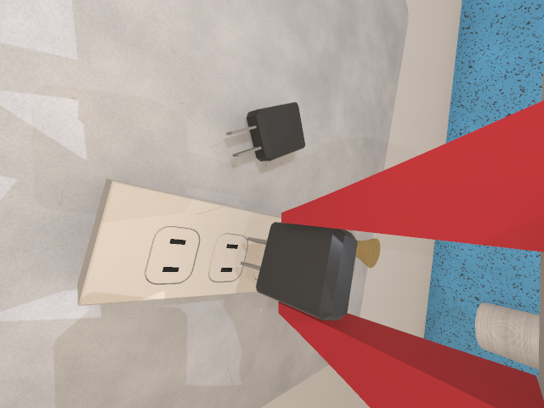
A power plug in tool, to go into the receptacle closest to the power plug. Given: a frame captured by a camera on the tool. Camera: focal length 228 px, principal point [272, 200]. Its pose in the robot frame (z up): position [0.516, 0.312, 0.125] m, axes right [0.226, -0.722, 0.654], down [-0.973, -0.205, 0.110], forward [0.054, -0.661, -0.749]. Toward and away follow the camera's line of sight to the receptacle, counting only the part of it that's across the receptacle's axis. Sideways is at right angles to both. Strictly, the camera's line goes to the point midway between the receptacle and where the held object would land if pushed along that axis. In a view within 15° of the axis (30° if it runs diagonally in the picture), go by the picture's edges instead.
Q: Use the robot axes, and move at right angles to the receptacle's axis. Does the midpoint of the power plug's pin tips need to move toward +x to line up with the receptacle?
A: No
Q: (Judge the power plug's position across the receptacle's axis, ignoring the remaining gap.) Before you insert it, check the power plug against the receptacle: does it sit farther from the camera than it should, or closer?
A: Farther
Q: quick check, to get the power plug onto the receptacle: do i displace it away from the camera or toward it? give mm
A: toward the camera, 2.4 mm
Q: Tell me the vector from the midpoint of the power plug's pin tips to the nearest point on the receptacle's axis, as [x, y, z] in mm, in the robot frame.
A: [-6.2, 4.7, 0.0]
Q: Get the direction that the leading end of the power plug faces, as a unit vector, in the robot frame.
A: [-0.14, 0.01, -0.99]
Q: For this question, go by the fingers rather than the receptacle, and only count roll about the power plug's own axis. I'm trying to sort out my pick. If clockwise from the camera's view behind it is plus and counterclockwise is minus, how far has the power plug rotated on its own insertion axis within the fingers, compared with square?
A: 18.0°
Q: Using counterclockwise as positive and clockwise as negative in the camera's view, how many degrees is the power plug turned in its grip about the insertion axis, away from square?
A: -18.0°
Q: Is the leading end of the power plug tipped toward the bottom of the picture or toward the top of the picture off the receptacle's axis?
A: Down
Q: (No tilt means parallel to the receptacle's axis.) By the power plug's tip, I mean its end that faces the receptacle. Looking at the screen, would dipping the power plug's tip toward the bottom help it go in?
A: No
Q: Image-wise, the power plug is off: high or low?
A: High
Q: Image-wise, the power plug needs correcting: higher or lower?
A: Lower
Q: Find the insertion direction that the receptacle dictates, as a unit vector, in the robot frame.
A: [0.00, 0.00, -1.00]
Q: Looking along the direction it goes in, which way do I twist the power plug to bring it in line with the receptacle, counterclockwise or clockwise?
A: Twist it 8.3° counterclockwise.
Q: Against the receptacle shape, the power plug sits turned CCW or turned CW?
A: CW
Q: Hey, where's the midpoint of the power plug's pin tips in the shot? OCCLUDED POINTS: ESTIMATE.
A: [248, 251]
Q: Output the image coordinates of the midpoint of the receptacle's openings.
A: [229, 258]
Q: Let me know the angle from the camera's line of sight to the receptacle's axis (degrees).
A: 36.3°
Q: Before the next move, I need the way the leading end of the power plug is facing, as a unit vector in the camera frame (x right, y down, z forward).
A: [-0.68, 0.02, 0.73]
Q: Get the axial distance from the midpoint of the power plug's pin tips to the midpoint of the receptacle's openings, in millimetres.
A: 8.5 mm
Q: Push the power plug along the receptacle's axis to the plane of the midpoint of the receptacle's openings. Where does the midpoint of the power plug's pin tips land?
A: [239, 247]
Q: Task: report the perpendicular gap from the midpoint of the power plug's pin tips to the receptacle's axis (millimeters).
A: 7.8 mm
